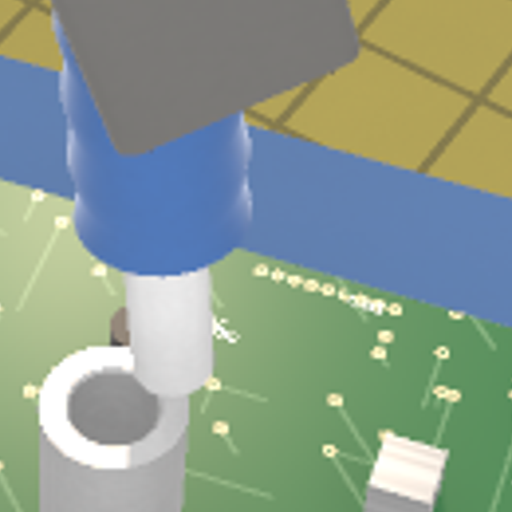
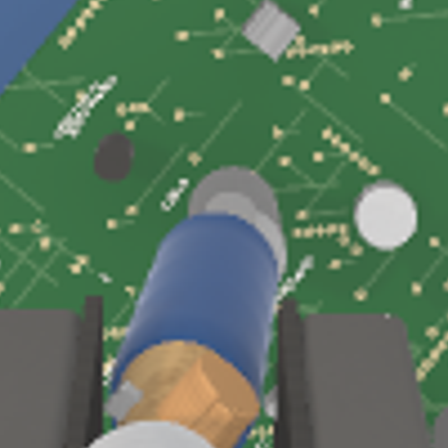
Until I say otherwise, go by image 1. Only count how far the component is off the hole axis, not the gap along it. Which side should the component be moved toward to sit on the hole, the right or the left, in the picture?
left

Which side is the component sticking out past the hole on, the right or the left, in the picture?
right

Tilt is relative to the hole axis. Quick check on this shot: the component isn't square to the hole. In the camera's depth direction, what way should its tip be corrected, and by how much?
Away from the camera, 5.0°

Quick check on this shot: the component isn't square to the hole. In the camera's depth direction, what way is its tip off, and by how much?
Toward the camera, 5.0°

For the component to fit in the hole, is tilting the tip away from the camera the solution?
Yes

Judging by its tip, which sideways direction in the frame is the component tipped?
Right

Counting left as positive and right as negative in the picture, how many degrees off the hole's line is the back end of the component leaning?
5.0°

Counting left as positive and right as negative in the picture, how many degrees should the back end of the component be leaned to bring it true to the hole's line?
-5.0°

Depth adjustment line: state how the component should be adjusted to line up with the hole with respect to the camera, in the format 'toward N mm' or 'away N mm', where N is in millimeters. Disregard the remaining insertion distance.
toward 2.2 mm

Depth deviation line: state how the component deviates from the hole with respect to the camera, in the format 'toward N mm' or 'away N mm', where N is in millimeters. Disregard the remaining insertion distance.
away 2.2 mm
